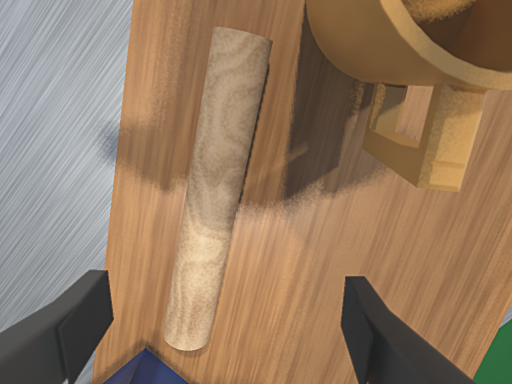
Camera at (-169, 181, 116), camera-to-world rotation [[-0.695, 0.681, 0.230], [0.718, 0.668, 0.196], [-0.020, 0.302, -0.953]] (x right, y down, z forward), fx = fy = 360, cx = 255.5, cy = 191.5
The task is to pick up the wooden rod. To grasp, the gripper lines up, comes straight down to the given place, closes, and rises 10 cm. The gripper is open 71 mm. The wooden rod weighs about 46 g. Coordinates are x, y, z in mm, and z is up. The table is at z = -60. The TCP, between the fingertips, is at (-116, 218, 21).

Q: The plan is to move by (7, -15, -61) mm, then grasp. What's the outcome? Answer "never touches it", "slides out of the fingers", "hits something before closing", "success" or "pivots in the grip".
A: slides out of the fingers

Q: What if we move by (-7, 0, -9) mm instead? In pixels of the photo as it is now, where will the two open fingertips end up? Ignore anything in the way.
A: (134, 267) and (353, 272)

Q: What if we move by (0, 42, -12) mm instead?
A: (216, 345) and (413, 351)

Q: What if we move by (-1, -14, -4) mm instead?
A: (81, 259) and (310, 264)

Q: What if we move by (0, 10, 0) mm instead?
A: (137, 315) and (365, 321)
